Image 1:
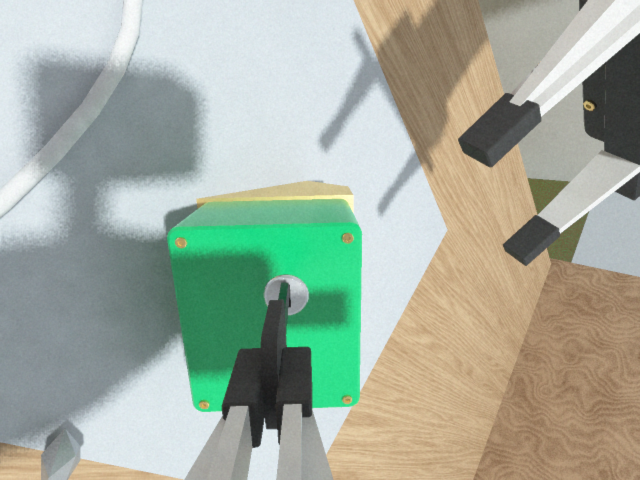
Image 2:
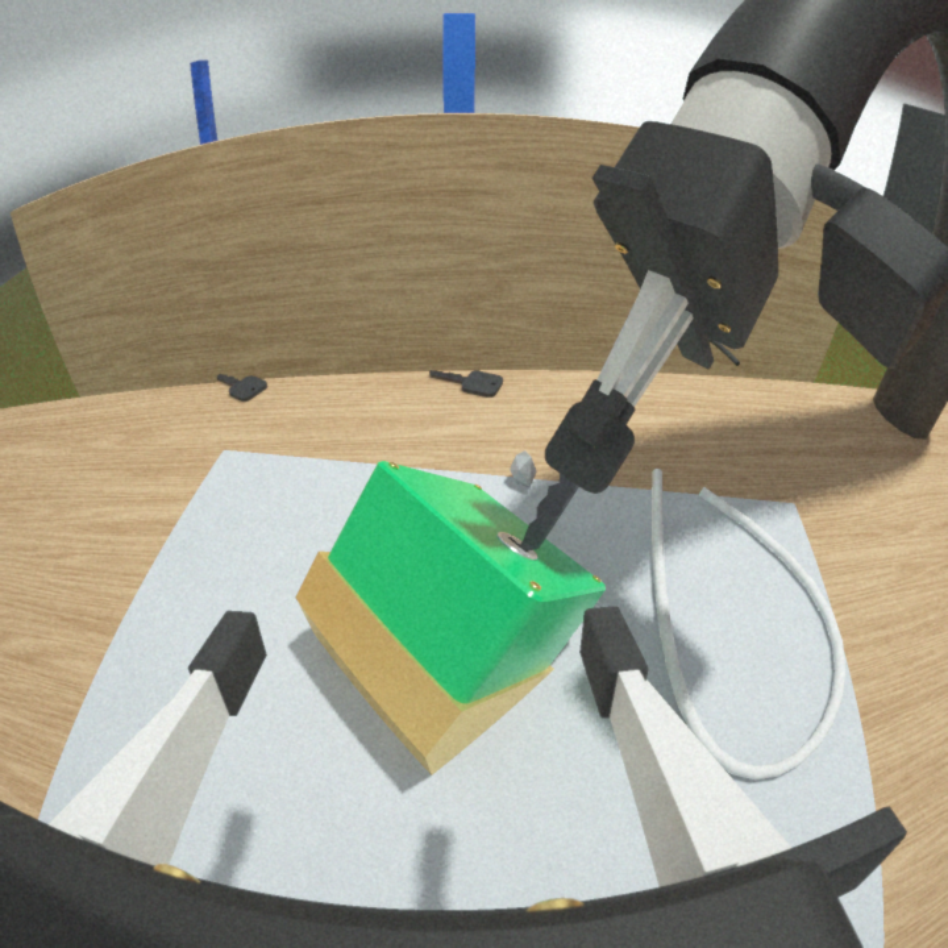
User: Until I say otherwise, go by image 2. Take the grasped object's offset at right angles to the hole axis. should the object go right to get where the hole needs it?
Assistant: no
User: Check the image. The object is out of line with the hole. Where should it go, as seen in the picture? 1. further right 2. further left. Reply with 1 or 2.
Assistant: 2
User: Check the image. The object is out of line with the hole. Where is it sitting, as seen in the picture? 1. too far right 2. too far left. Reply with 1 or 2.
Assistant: 1
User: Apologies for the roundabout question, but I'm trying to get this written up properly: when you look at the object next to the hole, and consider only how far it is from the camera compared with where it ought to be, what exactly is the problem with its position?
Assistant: It's too close to the camera
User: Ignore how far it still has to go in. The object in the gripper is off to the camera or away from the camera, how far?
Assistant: To the camera, 1.1 mm.
